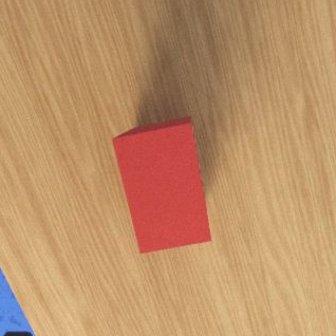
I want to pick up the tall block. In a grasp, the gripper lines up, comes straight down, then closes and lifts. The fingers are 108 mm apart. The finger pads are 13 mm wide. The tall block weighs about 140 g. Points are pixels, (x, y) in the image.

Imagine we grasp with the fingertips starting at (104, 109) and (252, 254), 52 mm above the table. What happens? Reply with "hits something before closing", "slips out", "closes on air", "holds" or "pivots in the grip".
holds
